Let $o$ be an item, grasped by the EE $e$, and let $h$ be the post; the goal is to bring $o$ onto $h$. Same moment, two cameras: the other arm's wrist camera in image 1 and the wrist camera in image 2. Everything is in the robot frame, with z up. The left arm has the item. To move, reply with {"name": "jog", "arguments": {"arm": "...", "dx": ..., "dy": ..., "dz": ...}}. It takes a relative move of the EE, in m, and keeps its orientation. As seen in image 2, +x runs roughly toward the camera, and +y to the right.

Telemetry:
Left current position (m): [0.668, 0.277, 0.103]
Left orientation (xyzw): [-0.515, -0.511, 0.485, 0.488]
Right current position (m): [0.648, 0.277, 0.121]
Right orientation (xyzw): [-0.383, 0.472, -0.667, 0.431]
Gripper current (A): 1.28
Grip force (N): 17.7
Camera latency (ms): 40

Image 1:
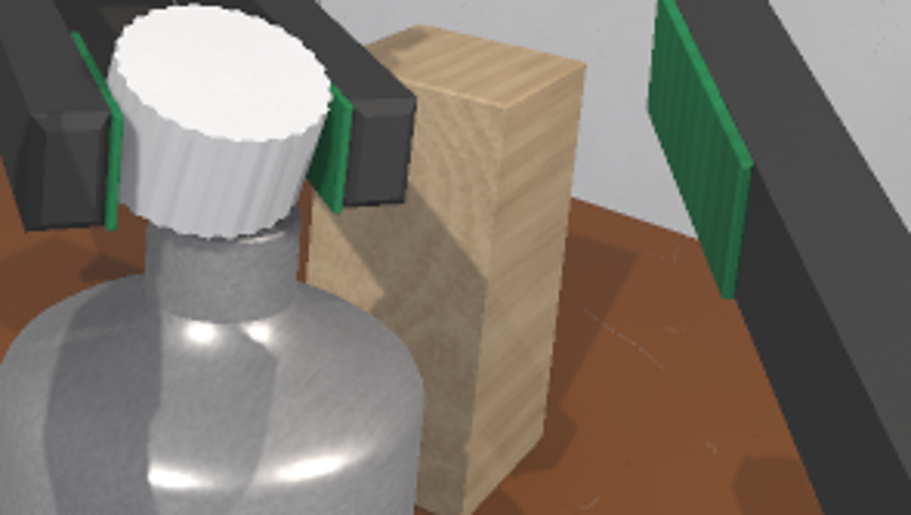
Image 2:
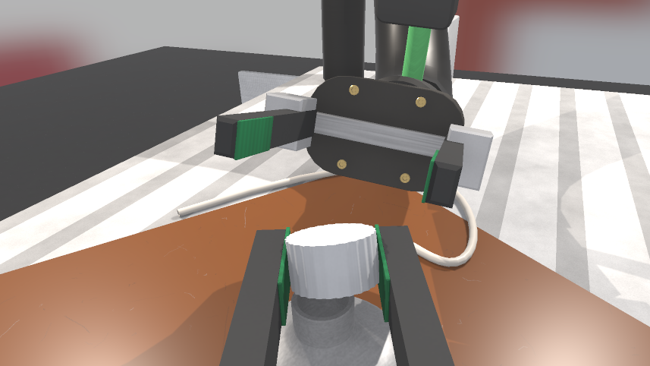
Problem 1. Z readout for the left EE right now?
0.103 m

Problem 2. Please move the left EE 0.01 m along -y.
{"name": "jog", "arguments": {"arm": "left", "dx": 0.000, "dy": -0.010, "dz": 0.000}}

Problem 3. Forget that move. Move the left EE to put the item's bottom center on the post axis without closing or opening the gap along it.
{"name": "jog", "arguments": {"arm": "left", "dx": 0.000, "dy": -0.004, "dz": 0.000}}

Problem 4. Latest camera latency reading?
40 ms
